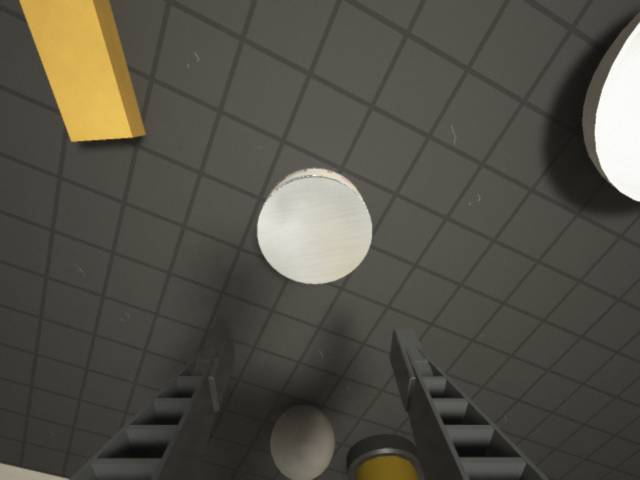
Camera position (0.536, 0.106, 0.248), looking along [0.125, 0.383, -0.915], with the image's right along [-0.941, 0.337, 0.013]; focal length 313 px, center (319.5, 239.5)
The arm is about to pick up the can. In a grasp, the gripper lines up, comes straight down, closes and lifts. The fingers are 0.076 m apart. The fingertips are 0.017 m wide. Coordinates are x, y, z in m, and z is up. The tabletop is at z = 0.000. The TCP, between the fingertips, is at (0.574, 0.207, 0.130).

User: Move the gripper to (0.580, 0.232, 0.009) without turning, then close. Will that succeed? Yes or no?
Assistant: No

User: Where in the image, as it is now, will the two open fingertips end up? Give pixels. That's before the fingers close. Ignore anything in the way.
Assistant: (273, 268) and (360, 269)

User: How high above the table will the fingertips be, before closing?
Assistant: 0.009 m

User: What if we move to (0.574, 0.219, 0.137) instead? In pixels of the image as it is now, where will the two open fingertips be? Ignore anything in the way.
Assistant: (241, 372) and (400, 372)

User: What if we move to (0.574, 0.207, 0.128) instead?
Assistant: (235, 340) and (390, 341)

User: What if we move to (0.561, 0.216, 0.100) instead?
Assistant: (273, 312) and (404, 313)

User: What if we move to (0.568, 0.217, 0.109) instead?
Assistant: (261, 327) and (397, 328)
